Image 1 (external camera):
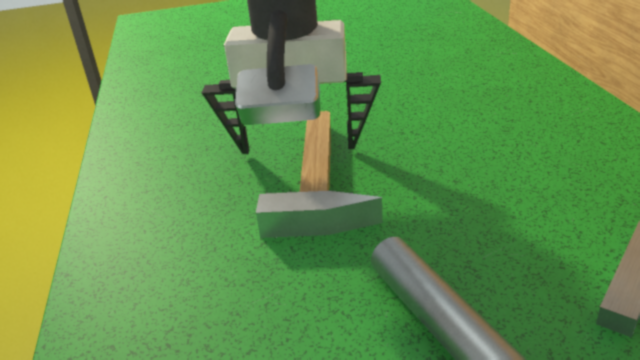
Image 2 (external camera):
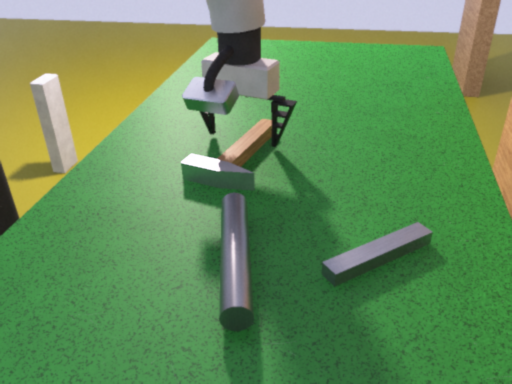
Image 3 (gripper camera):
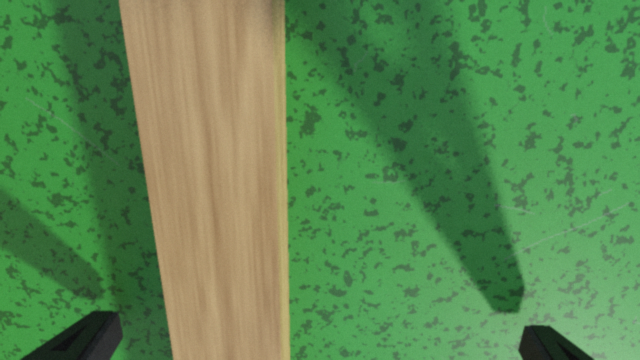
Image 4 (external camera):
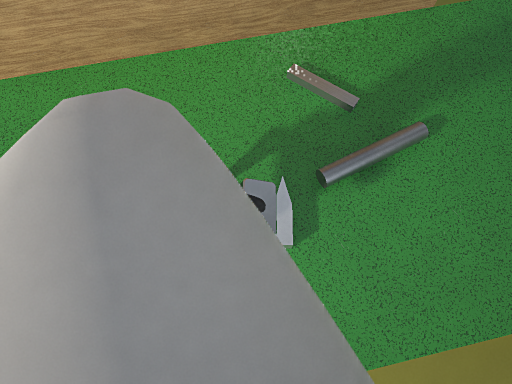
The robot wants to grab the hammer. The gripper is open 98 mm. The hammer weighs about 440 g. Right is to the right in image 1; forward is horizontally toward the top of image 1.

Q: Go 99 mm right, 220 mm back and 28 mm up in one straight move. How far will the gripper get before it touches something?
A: About 114 mm
